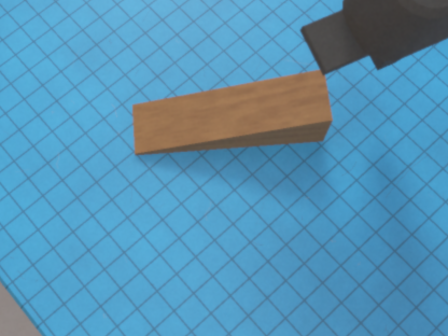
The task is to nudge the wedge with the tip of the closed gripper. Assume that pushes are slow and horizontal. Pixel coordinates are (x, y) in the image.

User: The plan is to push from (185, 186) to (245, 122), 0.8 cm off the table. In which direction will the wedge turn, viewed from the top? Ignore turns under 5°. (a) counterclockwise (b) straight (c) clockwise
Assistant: c
